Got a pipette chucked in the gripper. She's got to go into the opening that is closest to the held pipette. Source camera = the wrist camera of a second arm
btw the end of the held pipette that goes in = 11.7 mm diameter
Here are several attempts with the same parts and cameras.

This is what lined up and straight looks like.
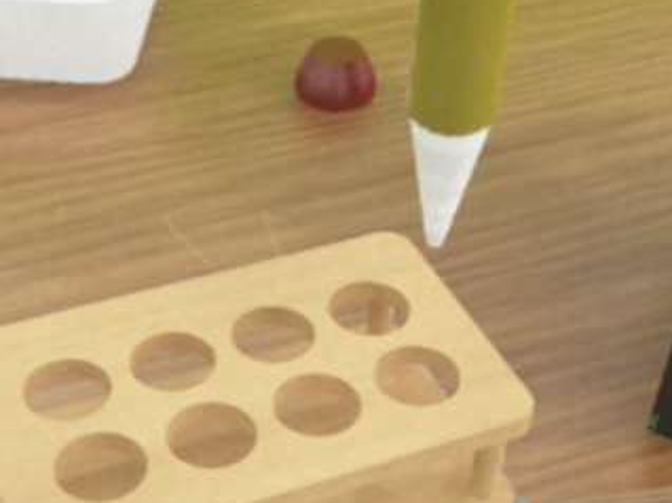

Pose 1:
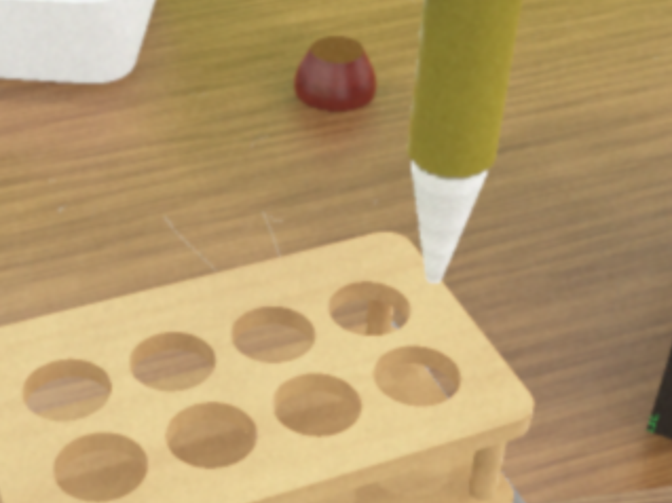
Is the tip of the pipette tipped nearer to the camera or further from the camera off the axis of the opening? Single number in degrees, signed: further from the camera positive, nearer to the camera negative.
0
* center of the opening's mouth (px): (417, 375)

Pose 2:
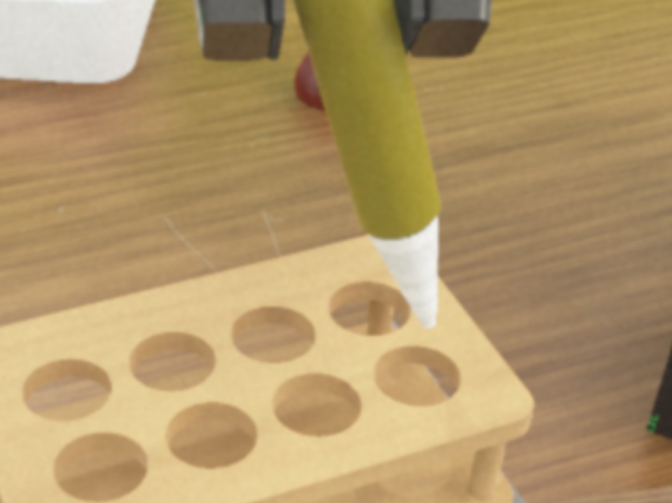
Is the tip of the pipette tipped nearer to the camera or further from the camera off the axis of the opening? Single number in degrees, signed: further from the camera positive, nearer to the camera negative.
3
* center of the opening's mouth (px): (417, 375)
